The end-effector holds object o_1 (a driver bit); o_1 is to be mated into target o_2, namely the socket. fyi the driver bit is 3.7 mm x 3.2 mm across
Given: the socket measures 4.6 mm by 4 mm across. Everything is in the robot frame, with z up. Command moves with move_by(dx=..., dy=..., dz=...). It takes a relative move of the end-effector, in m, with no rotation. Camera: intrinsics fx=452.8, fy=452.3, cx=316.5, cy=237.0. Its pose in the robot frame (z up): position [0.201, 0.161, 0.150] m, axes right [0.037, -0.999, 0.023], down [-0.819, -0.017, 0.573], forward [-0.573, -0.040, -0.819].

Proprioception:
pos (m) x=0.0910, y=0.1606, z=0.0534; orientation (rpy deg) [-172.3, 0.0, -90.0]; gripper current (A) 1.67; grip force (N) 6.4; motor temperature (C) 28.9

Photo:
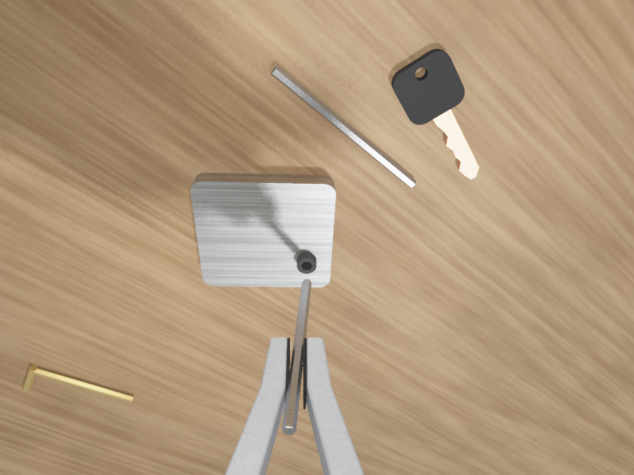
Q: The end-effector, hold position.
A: move_by(dx=0.0000, dy=0.0000, dz=0.0000)
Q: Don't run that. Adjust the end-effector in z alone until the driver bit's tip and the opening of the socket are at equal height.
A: move_by(dx=0.0000, dy=0.0000, dz=-0.0093)
